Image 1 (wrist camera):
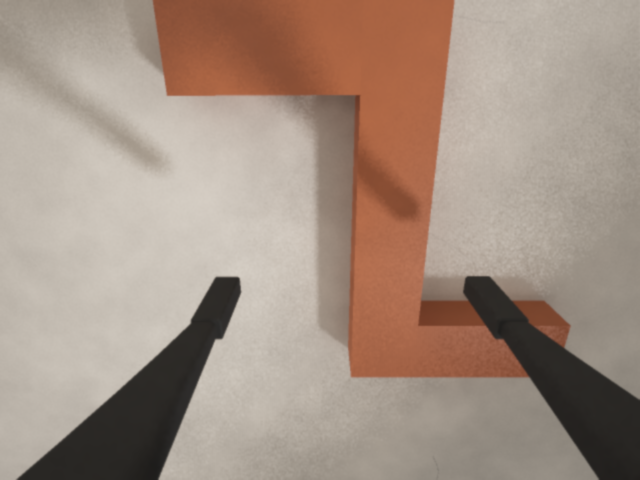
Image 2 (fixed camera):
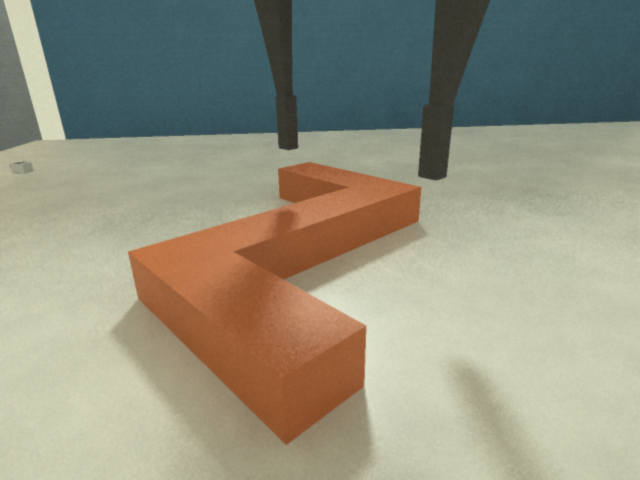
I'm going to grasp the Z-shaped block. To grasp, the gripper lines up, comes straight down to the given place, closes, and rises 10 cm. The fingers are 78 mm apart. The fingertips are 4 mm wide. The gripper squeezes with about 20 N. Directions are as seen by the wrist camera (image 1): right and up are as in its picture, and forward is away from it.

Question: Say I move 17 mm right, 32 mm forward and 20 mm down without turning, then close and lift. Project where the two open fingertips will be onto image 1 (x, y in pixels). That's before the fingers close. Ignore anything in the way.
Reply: (296, 322) and (474, 321)

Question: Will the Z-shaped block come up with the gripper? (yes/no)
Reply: no

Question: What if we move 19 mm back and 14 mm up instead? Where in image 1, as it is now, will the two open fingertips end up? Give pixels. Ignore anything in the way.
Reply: (227, 245) and (488, 244)

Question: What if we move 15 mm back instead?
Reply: (230, 291) and (482, 290)

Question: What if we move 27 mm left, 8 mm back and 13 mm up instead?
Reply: (152, 248) and (389, 247)

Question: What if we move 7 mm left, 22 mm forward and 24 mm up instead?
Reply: (236, 219) and (426, 218)

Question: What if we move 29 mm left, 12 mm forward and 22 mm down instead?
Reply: (173, 337) and (376, 337)

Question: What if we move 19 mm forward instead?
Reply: (251, 279) and (445, 278)

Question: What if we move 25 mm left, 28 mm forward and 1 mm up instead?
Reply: (197, 275) and (379, 274)
